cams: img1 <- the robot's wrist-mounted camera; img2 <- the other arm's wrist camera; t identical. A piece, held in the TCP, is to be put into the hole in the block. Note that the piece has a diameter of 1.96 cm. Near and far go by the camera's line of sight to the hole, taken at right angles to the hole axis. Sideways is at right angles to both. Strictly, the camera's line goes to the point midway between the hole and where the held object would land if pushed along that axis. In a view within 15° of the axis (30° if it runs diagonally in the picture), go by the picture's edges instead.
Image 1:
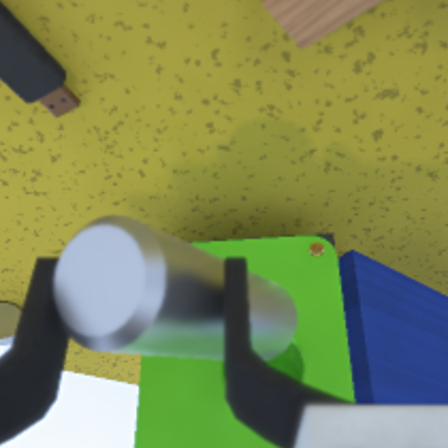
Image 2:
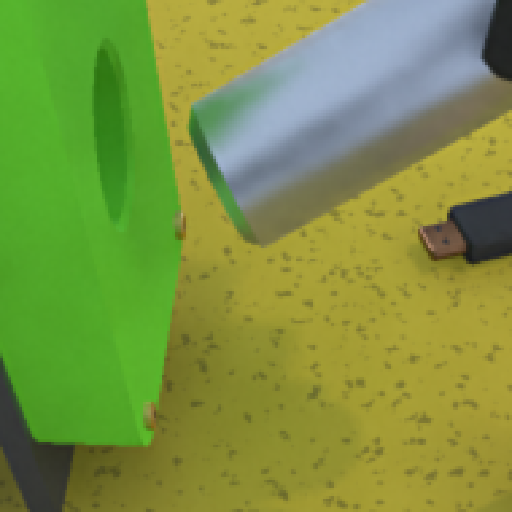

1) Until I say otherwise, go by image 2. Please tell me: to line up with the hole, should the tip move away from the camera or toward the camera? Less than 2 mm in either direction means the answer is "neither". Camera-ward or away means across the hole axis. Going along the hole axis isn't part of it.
toward
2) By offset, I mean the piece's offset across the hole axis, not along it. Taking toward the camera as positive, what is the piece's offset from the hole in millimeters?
-3.3 mm
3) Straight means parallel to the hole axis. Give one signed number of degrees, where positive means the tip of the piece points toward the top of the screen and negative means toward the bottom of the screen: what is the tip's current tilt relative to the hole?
-28
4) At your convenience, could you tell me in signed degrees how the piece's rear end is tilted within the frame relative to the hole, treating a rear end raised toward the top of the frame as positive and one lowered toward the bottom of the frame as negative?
+28°
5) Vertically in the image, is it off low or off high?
Low
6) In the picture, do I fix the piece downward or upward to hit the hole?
Fix it upward in the picture.
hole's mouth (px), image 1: (262, 365)
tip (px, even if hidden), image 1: (260, 320)
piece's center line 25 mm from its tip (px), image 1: (214, 309)
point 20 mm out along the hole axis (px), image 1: (258, 329)
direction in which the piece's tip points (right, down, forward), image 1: [0.44, 0.13, 0.89]
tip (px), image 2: (217, 184)
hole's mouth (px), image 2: (115, 138)
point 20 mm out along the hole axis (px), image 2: (265, 145)
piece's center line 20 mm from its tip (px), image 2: (345, 111)
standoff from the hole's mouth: 12.9 mm
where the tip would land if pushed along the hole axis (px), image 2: (123, 180)
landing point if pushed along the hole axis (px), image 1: (263, 344)
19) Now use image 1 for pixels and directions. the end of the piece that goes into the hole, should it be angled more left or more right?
left
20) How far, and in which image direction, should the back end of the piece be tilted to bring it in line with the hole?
21° to the right
